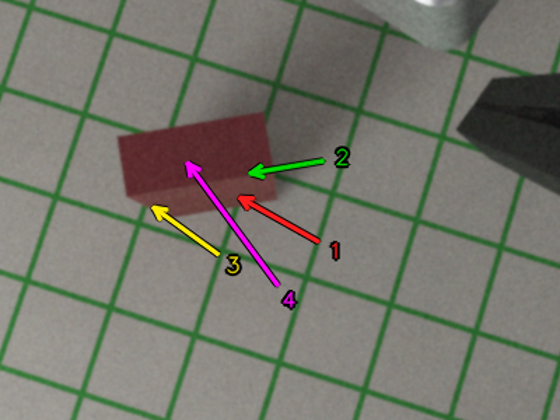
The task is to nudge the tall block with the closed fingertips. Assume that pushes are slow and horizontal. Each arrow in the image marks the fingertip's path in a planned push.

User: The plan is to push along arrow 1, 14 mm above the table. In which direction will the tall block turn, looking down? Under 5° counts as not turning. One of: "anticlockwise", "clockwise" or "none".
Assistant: anticlockwise
